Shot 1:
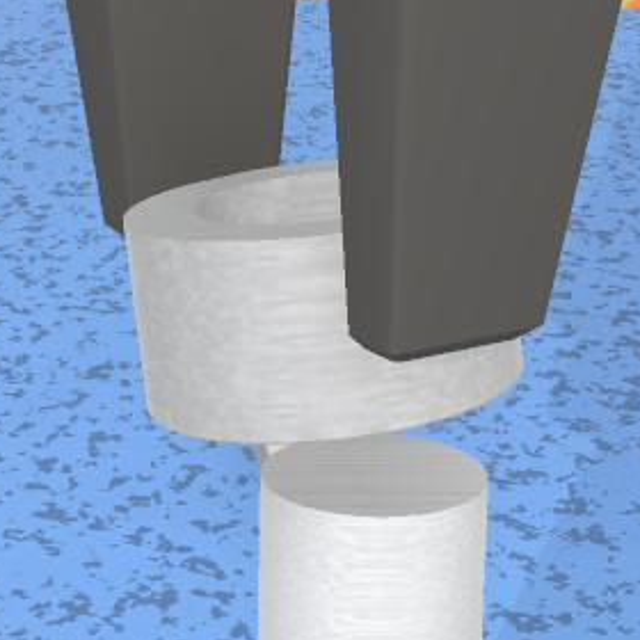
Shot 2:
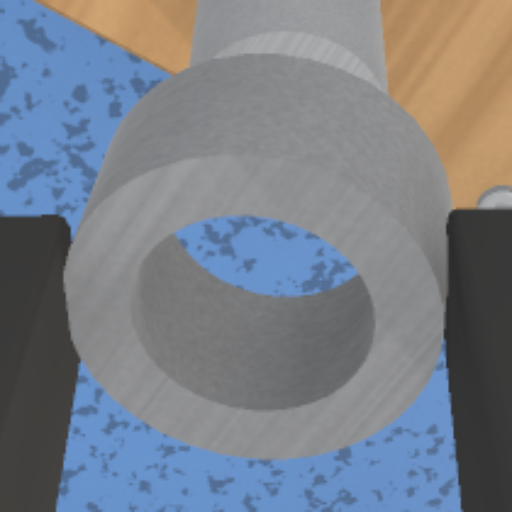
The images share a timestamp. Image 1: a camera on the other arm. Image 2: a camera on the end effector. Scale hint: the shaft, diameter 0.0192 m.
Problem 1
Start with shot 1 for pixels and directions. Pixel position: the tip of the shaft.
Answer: [374, 473]
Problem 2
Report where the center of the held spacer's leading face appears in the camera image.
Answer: [335, 384]
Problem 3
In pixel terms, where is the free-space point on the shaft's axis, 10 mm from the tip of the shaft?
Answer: [377, 359]
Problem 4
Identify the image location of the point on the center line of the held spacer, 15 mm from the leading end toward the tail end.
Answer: [315, 207]
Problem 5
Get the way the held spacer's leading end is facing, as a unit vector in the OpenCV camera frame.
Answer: [0.10, 0.98, 0.19]
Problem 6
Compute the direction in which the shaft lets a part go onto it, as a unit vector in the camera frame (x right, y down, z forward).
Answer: [-0.03, 0.97, 0.23]
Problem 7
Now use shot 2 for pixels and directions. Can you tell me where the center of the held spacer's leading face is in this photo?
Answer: [276, 206]
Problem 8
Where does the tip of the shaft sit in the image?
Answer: [286, 128]
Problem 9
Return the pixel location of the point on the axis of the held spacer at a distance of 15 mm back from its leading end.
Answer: [253, 309]
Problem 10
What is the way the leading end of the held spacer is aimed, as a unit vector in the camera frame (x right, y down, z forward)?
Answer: [0.08, -0.59, 0.80]
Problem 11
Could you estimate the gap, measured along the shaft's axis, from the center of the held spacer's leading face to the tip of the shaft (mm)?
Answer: 8.2 mm
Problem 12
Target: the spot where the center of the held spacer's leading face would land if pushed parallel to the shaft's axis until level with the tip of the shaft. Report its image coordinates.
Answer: [278, 162]
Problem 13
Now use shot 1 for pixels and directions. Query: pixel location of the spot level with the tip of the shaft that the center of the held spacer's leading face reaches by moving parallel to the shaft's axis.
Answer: [333, 478]
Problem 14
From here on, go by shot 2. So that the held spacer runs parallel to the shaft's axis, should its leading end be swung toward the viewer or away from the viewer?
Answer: Away
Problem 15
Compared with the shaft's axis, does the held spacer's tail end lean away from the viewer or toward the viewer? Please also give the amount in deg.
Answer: Away, 5°
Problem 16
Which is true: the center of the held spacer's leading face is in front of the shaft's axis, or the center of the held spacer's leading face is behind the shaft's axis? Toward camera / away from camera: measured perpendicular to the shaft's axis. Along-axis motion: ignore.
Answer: Behind
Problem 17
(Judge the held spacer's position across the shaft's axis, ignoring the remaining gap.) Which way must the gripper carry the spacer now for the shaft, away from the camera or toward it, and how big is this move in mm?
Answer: Toward the camera, 3.6 mm.
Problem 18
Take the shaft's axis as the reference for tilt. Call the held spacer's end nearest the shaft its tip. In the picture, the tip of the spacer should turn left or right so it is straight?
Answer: left
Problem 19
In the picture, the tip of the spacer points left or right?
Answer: right
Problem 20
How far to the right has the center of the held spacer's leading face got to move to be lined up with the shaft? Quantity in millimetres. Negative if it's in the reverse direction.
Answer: +0.7
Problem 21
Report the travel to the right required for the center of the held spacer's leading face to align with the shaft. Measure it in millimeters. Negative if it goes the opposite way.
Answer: +0.7
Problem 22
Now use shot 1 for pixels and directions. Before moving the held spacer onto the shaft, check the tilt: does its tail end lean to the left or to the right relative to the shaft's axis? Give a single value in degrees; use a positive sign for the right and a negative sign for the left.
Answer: -8
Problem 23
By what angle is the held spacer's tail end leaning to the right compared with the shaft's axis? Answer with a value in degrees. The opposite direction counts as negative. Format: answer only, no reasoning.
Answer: -8
